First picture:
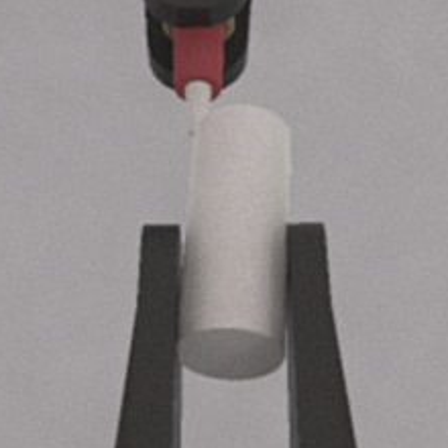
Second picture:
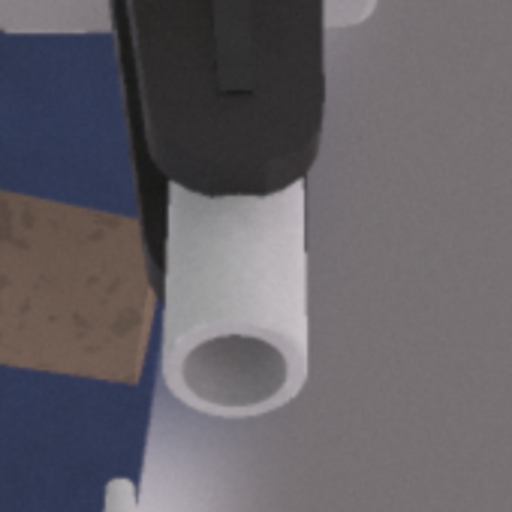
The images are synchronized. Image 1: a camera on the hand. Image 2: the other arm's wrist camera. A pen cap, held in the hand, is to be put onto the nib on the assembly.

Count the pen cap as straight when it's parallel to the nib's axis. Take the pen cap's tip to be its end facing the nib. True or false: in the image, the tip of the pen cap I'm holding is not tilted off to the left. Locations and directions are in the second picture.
False

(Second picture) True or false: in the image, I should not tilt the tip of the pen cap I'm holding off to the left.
True

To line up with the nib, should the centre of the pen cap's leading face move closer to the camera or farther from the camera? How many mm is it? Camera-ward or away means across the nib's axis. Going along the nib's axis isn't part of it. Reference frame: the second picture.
5.5 mm farther

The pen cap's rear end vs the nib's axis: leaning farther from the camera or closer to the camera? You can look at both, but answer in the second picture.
Farther

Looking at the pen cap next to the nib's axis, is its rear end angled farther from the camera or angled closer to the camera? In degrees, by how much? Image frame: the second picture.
3.5° farther
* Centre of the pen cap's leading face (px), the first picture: (242, 134)
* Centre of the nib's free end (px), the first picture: (197, 133)
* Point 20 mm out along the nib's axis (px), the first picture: (196, 261)
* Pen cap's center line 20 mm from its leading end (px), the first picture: (234, 268)
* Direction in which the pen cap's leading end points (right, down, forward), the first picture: [0.07, -0.81, 0.58]
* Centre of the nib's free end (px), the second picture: (120, 486)
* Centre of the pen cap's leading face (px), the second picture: (234, 371)
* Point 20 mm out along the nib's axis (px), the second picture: (115, 305)
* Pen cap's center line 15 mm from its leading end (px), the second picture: (236, 245)
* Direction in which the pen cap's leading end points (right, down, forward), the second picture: [-0.06, 0.81, -0.58]
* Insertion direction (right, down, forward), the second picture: [0.01, 0.84, -0.54]
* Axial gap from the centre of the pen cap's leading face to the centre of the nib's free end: 7.2 mm
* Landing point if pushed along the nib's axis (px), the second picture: (239, 441)
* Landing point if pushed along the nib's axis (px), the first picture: (241, 89)

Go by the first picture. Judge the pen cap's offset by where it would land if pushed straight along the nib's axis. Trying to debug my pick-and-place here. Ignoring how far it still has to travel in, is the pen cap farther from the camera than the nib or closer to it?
Closer

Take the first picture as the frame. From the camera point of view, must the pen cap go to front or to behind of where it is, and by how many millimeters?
To behind, 9.8 mm

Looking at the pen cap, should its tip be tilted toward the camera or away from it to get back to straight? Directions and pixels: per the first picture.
toward

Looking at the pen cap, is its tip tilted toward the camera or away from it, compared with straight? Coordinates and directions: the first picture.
away
